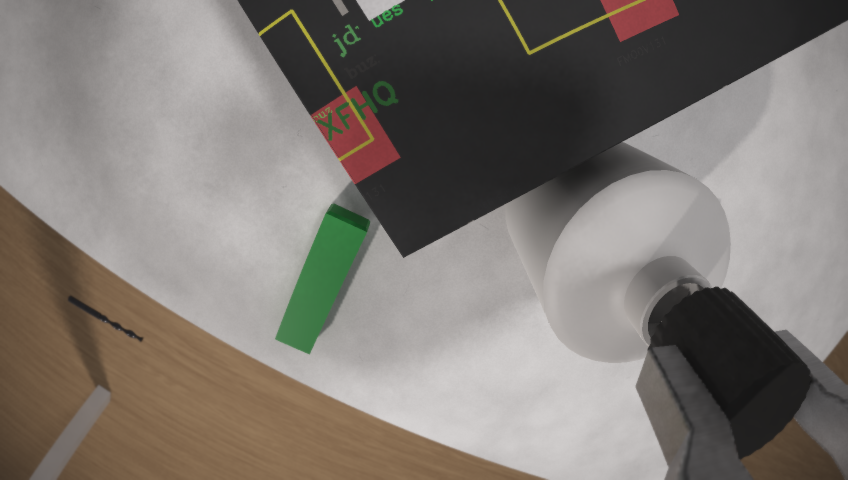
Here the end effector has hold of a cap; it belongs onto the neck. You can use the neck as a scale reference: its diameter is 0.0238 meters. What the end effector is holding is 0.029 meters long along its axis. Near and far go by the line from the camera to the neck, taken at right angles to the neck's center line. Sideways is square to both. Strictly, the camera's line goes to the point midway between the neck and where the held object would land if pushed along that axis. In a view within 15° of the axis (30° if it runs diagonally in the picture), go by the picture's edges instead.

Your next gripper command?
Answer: It's lined up and straight, so guide it straight on.

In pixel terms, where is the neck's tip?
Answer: (679, 315)

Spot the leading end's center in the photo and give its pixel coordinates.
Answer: (696, 336)

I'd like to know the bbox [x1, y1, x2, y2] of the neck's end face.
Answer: [642, 277, 714, 350]

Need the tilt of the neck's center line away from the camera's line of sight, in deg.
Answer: 47°

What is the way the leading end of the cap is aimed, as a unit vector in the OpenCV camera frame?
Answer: [0.00, -0.40, 0.92]

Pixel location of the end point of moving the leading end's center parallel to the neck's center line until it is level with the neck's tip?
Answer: (679, 316)

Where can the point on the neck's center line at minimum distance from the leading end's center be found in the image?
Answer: (696, 336)
